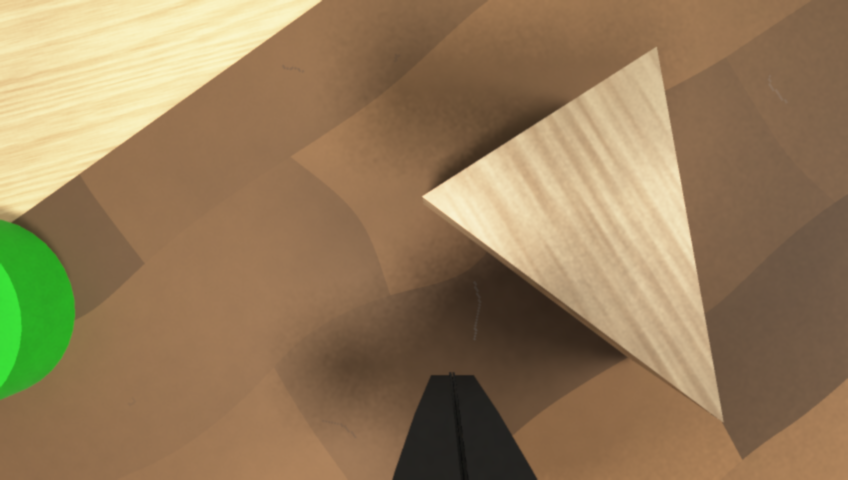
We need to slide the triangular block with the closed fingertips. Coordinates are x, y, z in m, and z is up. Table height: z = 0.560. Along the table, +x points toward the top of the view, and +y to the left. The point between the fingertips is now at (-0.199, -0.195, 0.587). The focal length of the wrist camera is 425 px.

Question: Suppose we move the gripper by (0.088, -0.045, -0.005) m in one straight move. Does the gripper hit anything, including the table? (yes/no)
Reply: yes

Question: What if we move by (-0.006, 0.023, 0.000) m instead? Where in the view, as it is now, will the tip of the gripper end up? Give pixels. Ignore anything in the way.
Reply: (367, 407)

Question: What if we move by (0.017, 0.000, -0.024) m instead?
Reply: (447, 306)

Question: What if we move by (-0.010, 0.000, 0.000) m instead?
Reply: (451, 422)

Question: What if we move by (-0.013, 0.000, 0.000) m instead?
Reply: (451, 434)

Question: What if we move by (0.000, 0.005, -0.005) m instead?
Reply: (432, 380)
